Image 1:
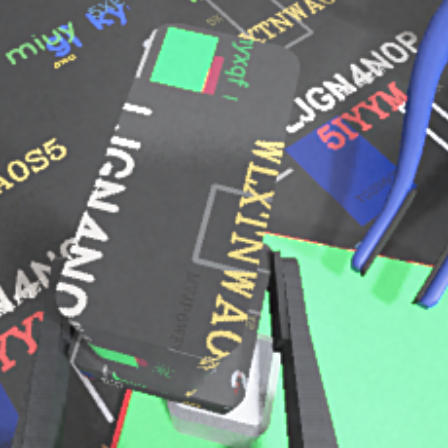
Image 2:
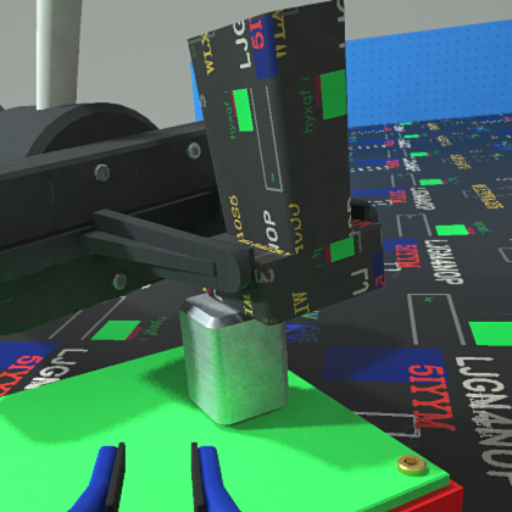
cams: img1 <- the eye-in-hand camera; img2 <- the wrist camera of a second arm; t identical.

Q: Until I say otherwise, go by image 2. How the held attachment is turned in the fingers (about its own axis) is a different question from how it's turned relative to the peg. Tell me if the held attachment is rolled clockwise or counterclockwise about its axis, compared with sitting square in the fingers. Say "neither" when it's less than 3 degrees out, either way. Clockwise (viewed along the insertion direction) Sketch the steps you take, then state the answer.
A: Across its lower end, its midline runs from (233, 309) to (345, 271)
Square in the fingers, that would run from (244, 312) to (334, 268)
So it's rolled about 15° clockwise
Final answer: Clockwise

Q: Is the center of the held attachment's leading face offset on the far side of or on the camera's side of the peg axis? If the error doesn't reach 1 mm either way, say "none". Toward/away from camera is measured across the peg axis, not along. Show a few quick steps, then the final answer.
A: Image 2: lower end at (291, 289), peg at (229, 300)
Image 1: lower end at (173, 320), peg at (226, 373)
Let g be the gap along the axis, d the offset away from image 2's camera, and s the offset to the right in image 2
s ≈ 15.8 mm
In image 2 it looks 1.3 mm out along the axis: 0.94 g + 0.34 d - 0.02 s = 1.3
In image 1 it looks 7.3 mm out along the axis: 0.23 g - 0.88 d + 0.42 s = 7.3
Solving: g = 1.8 mm, d = -0.3 mm
Final answer: none

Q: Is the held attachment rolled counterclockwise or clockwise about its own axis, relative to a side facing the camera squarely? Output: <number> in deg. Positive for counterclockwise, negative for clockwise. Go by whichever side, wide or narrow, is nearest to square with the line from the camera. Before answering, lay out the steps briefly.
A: Across its lower end, its midline runs from (233, 309) to (345, 271)
Square to the camera, that would run from (226, 298) to (359, 280)
So it's rolled about 30° counterclockwise
Final answer: 30

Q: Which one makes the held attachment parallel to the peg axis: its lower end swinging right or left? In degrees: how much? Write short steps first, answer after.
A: Lower end at (291, 289)
50 mm back along its center line: (265, 80)
If it were straight, that would be at (282, 77)
The difference has a component of 17.7 px left
At about 4.58 px/mm, that's 17.7 / 4.58 = 3.9 mm
Its top leans asin(3.9 / 50) = 4° that way, so its lower end points right
Final answer: 4 degrees left

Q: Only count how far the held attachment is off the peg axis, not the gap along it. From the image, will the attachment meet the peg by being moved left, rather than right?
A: Yes

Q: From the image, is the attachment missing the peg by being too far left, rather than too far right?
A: No

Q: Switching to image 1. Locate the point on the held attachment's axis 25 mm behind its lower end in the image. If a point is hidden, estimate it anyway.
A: (177, 282)

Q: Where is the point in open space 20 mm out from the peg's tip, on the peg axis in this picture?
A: (233, 347)

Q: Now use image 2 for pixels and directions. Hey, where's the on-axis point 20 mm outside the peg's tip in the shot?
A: (223, 223)

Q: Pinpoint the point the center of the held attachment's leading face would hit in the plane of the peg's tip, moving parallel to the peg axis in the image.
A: (291, 296)

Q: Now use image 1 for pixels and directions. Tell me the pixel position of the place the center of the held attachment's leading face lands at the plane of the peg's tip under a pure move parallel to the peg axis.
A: (173, 323)

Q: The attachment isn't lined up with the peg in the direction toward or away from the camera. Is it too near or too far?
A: Too far

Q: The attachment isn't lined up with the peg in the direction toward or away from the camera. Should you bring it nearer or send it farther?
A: Nearer
